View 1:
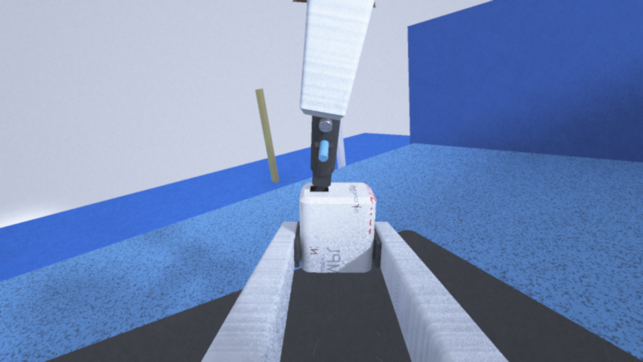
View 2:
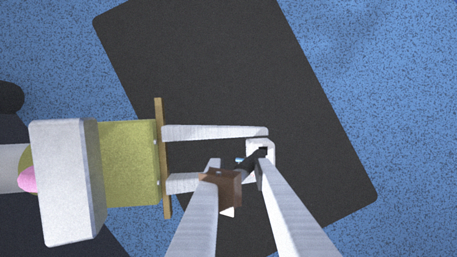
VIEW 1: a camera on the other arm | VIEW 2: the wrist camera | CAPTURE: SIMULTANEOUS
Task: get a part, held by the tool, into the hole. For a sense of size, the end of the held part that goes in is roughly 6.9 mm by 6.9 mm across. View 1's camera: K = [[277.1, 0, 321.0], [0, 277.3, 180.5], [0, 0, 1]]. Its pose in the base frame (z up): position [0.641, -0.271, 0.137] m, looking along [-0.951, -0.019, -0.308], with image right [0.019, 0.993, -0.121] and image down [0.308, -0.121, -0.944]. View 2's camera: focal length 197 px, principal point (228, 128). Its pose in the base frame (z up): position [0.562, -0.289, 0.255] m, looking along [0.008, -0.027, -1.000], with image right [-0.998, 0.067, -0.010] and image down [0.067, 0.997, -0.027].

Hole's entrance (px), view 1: (319, 188)
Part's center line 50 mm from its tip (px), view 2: (234, 177)

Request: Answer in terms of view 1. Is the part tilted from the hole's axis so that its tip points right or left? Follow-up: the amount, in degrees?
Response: Left, 3°

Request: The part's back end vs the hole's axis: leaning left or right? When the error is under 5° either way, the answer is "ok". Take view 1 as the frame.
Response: ok
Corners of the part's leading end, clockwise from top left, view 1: (315, 177), (328, 178), (327, 187), (314, 186)
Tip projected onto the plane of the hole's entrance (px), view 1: (321, 189)
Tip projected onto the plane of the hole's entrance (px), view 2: (261, 152)
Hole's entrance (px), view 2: (263, 151)

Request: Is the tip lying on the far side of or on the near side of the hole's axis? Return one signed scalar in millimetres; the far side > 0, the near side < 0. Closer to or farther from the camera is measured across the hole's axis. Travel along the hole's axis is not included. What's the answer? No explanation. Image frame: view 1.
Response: -1
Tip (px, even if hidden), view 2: (262, 153)
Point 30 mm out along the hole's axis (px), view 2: (271, 160)

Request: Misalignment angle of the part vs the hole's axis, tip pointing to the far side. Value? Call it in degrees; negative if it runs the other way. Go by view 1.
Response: 27
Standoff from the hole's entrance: 3 mm

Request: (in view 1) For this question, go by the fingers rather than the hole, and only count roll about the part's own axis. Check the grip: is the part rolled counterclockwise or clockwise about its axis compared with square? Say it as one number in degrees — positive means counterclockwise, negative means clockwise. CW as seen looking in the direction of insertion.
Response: 1
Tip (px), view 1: (321, 182)

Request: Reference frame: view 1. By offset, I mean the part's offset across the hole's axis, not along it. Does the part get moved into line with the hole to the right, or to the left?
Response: left

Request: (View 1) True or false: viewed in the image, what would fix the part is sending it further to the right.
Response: False
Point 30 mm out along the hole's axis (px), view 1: (319, 110)

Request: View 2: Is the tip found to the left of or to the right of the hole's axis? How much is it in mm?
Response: Left, 1 mm
